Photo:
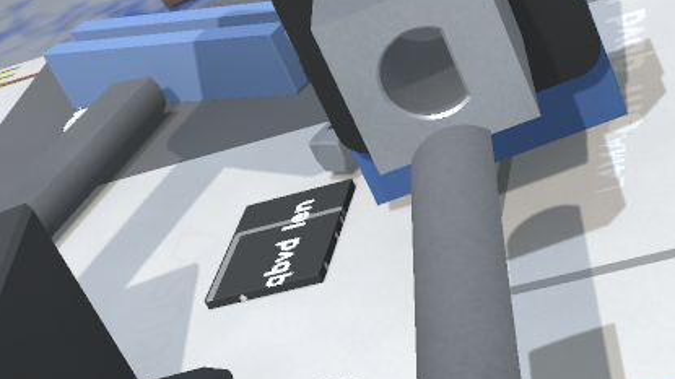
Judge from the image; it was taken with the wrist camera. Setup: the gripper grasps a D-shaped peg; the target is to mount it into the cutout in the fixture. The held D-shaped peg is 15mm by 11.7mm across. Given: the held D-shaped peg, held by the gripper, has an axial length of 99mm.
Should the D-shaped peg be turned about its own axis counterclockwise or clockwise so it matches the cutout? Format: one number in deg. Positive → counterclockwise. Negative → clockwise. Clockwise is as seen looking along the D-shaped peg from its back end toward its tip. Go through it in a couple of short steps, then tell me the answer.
Across its tip, its midline runs from (421, 173) to (504, 166)
Matched to the cutout, that would run from (424, 183) to (502, 156)
So it's rolled about 17° clockwise
Final answer: +17
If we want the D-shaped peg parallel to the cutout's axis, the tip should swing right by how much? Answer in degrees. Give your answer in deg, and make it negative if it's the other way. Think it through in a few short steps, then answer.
Tip at (463, 170)
30 mm back along its center line: (474, 300)
If it were straight, that would be at (477, 288)
The difference has a component of 4.4 px left
At about 8.11 px/mm, that's 4.4 / 8.11 = 0.5 mm
Its back end leans asin(0.5 / 30) = 1° that way, so its tip points right
Final answer: -1
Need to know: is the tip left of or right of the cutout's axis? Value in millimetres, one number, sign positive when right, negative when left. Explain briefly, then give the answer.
Tip at (463, 170), cutout at (428, 73)
Gap along the axis ≈ 28.0 mm
Pushed straight in, it lands at (452, 84)
Its miss has a component of 23.2 px right
Scale that way ≈ 6.35 px/mm
Offset = 23.2 / 6.35 = 3.7 mm
Final answer: +3.7
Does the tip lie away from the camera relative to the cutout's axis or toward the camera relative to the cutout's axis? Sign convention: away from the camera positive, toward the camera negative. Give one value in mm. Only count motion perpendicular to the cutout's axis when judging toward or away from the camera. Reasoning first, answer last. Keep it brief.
Tip at (463, 170), cutout at (428, 73)
Gap along the axis ≈ 28.0 mm
Pushed straight in, it lands at (452, 84)
Its miss has a component of 13.1 px away from the camera
Scale that way ≈ 5.73 px/mm
Offset = 13.1 / 5.73 = 2.3 mm
Final answer: +2.3
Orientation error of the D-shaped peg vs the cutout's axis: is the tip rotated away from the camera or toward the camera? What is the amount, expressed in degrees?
3 deg toward
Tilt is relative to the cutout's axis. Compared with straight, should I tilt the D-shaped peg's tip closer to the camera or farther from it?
Farther from the camera.
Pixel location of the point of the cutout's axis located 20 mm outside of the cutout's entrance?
(433, 132)
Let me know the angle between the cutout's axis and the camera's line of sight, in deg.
25
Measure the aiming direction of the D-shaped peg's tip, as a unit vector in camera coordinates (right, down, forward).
[-0.04, -0.52, 0.86]
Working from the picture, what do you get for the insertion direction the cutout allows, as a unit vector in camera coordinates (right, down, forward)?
[-0.06, -0.46, 0.88]
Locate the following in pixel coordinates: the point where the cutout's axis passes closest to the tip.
(435, 158)
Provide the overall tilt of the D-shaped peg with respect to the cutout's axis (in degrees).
3
